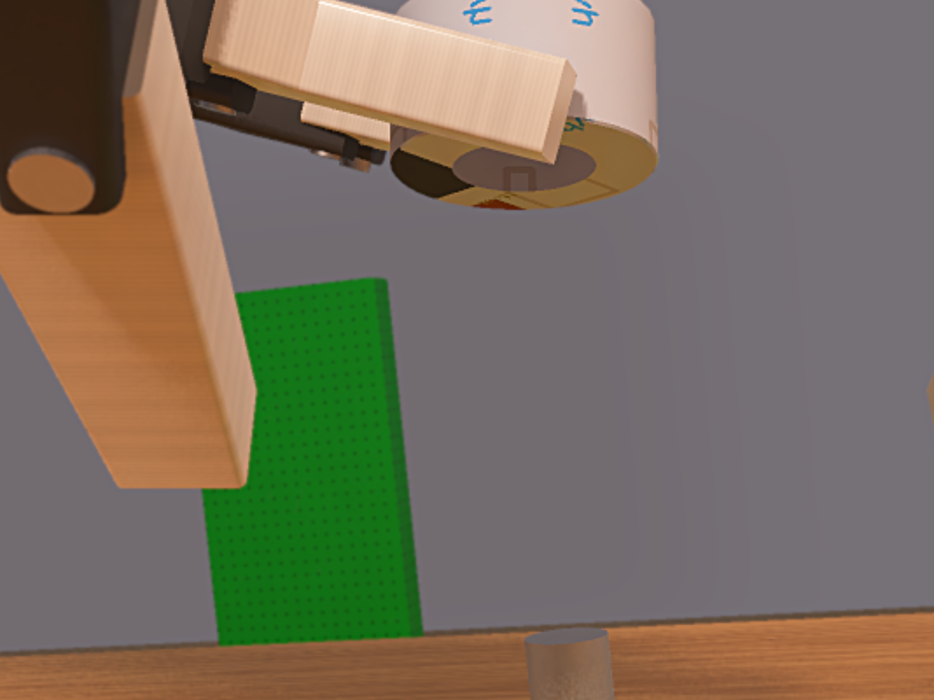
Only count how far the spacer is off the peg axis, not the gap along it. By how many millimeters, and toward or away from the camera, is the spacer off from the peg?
9 mm toward the camera.
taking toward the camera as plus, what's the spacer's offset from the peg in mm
+9 mm
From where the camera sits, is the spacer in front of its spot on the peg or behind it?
in front
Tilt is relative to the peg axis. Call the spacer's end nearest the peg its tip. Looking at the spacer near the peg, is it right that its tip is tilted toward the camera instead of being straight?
Yes
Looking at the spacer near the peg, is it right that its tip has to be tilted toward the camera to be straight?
No
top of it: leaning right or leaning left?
right
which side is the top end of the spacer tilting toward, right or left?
right
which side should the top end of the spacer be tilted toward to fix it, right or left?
left
